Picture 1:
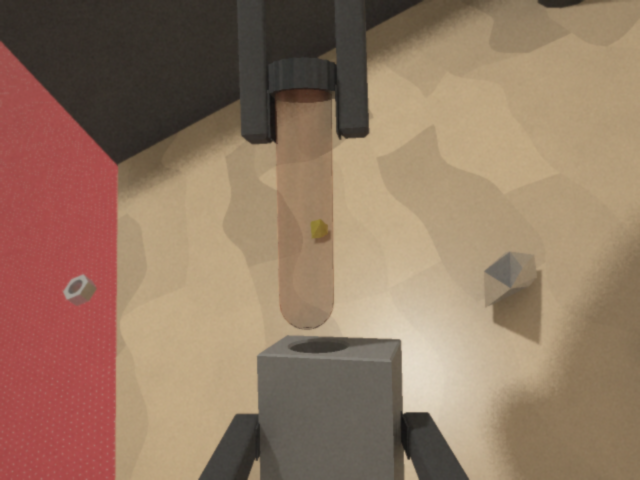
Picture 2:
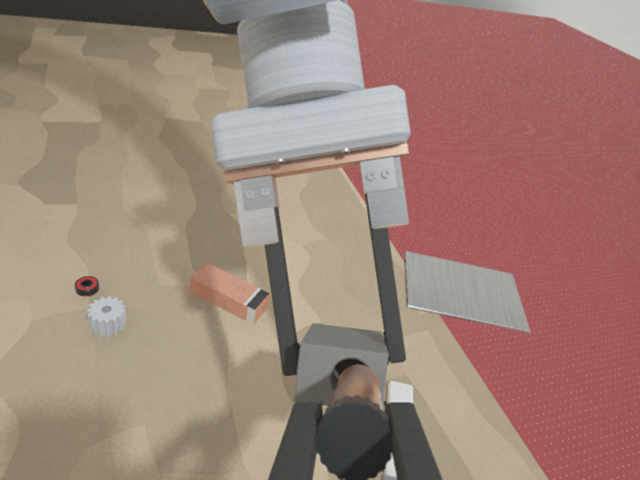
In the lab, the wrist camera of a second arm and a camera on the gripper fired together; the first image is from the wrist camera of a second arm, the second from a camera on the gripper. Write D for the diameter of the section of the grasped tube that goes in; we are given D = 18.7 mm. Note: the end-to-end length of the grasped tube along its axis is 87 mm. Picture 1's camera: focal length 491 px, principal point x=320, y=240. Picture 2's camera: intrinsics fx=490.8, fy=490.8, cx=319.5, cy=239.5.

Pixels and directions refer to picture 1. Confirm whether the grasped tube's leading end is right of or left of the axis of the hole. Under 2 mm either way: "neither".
Left

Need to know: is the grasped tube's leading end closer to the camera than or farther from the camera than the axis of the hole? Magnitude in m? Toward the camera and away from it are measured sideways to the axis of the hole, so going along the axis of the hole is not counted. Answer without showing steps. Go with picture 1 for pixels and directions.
0.0003 m farther

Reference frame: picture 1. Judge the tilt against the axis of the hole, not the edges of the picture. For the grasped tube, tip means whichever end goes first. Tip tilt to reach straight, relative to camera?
3° toward the camera.

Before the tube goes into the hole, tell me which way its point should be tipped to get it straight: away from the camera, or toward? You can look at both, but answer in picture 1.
Toward

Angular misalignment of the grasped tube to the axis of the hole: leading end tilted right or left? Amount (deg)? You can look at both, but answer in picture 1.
1° left

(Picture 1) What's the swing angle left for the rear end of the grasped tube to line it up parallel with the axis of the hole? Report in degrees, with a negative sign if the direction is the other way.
1
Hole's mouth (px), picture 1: x=318, y=345
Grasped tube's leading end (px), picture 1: x=307, y=328
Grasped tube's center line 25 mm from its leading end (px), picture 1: x=305, y=255
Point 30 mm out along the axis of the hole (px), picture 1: x=316, y=257
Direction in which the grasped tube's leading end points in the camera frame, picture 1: [0.01, 1.00, 0.08]
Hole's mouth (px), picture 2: x=350, y=378
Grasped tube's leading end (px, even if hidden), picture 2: x=358, y=381
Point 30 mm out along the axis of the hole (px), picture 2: x=350, y=397
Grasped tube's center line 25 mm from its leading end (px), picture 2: x=357, y=393
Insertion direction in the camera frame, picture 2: [0.07, 0.03, 1.00]
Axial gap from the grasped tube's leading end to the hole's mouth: 0.0058 m
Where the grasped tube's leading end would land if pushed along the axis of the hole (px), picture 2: x=358, y=378
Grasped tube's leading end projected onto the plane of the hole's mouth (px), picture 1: x=307, y=345

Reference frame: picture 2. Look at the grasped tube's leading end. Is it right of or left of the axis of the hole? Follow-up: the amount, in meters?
0.0038 m right

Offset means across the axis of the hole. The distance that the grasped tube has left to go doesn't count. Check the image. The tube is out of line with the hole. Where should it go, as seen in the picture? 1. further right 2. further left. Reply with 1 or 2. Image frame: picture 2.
2
